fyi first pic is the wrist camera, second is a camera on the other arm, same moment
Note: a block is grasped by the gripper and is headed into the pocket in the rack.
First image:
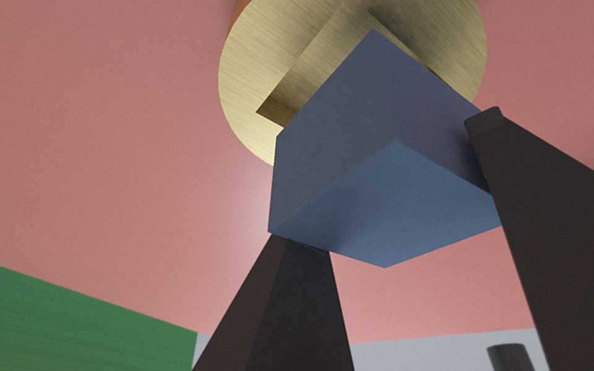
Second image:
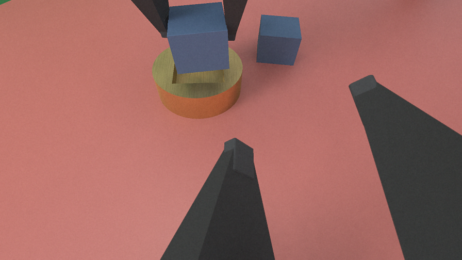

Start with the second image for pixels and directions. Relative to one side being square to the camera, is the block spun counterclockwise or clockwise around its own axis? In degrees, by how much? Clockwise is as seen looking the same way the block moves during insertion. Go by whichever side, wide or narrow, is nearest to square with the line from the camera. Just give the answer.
clockwise, 3°

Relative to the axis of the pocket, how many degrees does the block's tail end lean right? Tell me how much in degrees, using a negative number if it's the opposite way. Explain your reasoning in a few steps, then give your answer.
Leading end at (202, 55)
30 mm back along its center line: (197, 23)
If it were straight, that would be at (199, 23)
The difference has a component of 2.3 px left
At about 1.29 px/mm, that's 2.3 / 1.29 = 1.8 mm
Its tail end leans asin(1.8 / 30) = 3° that way, so its leading end points right
=> -3

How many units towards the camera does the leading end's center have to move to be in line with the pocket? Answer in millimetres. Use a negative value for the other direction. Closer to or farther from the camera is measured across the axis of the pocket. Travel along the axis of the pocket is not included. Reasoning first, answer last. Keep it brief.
The second image: leading end at (202, 55), pocket at (198, 66)
The first image: leading end at (372, 124), pocket at (350, 100)
Let g be the gap along the axis, d the offset away from the second image's camera, and s the offset to the right in the second image
s ≈ 4.2 mm
In the second image it looks 8.6 mm out along the axis: 0.79 g + 0.62 d - 0.01 s = 8.6
In the first image it looks 8.3 mm out along the axis: 0.62 g - 0.58 d - 0.52 s = 8.3
Solving: g = 13.7 mm, d = -3.5 mm
=> -3.5

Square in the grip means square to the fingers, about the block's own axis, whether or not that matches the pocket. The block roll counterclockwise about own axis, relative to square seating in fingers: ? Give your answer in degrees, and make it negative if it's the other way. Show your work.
Across its leading end, its midline runs from (178, 58) to (226, 53)
Square in the fingers, that would run from (179, 54) to (226, 57)
So it's rolled about 14° counterclockwise
=> 14

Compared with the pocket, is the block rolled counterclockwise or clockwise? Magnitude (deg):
counterclockwise, 3°

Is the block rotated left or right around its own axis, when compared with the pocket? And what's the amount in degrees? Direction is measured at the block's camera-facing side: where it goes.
right, 3°
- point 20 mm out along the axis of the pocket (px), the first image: (357, 142)
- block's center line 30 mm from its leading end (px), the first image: (386, 209)
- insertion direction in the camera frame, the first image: [0.00, -0.79, 0.61]
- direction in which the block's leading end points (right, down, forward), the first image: [0.03, -0.82, 0.57]
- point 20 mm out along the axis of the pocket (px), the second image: (196, 47)
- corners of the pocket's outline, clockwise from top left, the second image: (175, 51), (222, 51), (224, 82), (171, 83)
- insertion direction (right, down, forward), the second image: [-0.03, 0.59, 0.81]
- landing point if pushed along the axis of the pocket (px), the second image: (203, 68)
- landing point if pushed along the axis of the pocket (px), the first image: (366, 96)

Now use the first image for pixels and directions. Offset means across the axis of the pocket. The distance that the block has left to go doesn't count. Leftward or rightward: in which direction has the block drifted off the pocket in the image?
Rightward

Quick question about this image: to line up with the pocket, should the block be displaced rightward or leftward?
It should be displaced leftward.

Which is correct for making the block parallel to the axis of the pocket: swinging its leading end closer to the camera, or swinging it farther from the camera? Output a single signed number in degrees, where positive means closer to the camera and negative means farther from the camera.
-2

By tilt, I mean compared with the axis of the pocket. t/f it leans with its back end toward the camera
false
